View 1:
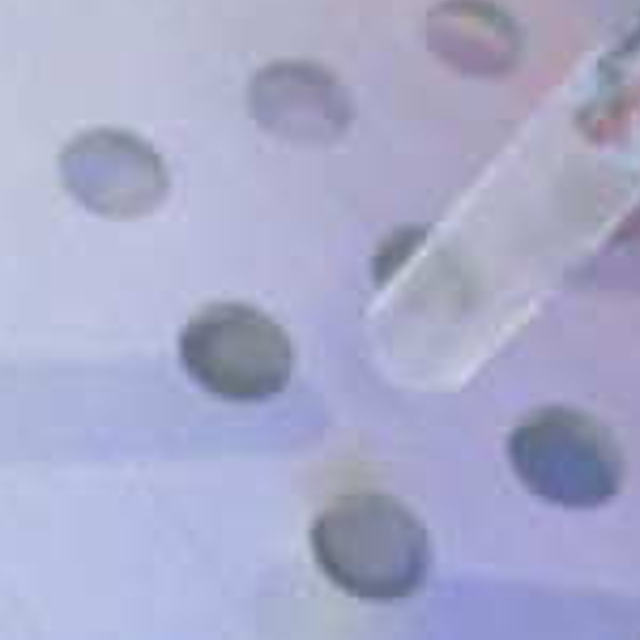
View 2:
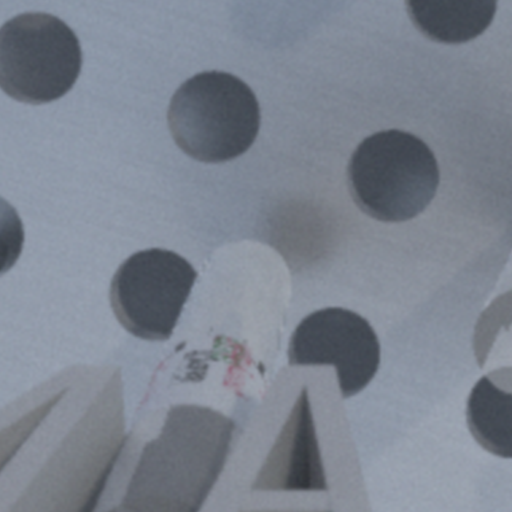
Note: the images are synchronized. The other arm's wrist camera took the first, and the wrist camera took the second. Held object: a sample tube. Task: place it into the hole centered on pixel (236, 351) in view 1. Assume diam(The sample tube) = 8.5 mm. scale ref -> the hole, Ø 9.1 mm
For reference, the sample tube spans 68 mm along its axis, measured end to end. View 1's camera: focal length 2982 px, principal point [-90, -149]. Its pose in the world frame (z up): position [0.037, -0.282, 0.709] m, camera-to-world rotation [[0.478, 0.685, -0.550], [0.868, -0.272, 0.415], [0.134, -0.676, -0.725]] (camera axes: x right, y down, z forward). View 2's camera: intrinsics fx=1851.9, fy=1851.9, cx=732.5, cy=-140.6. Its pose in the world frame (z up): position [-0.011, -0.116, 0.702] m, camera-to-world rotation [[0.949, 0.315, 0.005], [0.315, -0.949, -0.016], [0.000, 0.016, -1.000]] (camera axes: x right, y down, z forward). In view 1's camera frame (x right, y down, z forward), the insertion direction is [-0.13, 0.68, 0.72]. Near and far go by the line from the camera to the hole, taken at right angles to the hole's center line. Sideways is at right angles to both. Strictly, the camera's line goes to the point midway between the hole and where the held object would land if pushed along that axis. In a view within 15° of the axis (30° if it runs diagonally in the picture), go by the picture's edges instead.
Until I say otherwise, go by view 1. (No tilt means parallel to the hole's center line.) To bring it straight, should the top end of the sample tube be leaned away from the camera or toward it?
Lean it 3 degrees away from the camera.
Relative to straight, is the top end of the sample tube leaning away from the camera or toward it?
It leans 3 degrees toward the camera.
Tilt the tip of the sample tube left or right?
Right
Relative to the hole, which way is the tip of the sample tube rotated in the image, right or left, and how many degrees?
Left, 10 degrees
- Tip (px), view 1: [415, 344]
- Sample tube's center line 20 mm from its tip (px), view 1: [534, 215]
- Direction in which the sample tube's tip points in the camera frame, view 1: [-0.27, 0.56, 0.78]
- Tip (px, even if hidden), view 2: [244, 284]
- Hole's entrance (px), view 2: [155, 294]
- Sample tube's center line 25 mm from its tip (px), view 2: [220, 359]
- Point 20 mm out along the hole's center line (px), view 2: [83, 352]
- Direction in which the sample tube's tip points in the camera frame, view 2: [-0.18, -0.01, 0.98]
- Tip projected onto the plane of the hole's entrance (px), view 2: [272, 258]
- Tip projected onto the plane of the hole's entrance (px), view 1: [380, 419]
